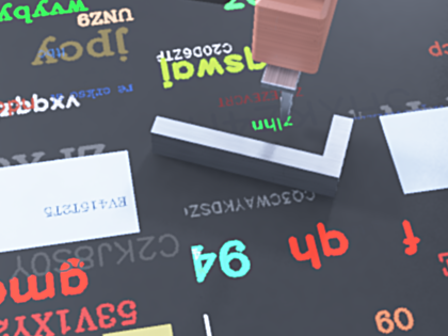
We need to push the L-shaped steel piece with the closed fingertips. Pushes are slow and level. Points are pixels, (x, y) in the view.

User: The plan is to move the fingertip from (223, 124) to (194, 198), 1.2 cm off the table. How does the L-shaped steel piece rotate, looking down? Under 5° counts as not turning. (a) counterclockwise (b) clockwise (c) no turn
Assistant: a
